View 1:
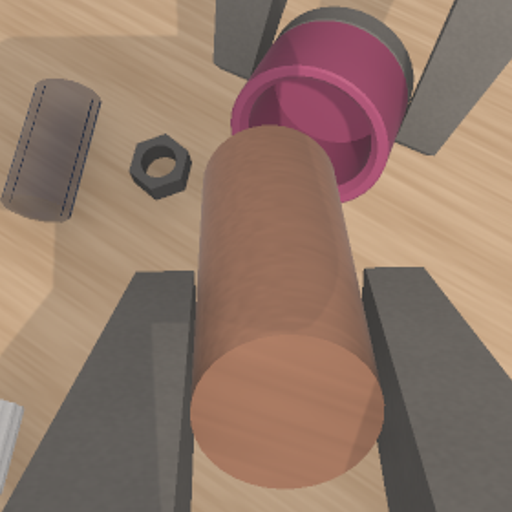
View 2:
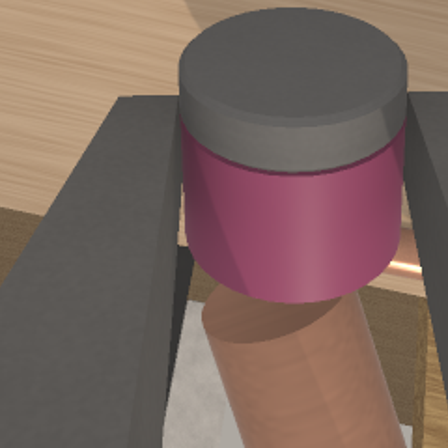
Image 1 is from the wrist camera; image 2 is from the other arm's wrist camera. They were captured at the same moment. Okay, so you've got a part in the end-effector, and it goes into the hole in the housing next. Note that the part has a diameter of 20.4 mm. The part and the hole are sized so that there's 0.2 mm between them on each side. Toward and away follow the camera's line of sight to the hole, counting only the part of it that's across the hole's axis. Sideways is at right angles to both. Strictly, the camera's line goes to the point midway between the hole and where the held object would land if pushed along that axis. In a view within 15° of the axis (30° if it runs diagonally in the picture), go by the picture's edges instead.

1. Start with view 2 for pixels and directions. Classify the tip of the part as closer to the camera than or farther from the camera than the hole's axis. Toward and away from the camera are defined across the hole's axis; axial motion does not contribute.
Farther
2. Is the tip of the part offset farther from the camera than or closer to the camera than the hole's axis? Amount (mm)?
Farther, 2.1 mm
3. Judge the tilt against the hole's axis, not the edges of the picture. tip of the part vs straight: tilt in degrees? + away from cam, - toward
+12°
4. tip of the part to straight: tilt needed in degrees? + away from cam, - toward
-12°
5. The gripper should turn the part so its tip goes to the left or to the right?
So the tip goes to the right.
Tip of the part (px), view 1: [269, 185]
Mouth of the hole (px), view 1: [306, 139]
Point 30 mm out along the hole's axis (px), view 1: [248, 251]
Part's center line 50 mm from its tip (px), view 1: [286, 410]
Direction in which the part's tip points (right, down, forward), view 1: [-0.01, -0.38, 0.92]
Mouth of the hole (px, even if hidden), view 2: [292, 226]
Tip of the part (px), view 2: [275, 292]
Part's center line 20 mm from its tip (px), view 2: [320, 427]
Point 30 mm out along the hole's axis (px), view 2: [292, 409]
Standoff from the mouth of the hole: 12.2 mm
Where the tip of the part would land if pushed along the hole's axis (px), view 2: [275, 215]
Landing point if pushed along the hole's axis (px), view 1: [291, 144]
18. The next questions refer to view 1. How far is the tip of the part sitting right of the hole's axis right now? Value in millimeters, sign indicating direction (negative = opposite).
-1.8
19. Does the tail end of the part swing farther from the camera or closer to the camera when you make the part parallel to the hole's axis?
Farther
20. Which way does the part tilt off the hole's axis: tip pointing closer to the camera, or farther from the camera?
Farther
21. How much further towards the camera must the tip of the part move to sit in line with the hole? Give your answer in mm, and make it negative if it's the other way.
2.3
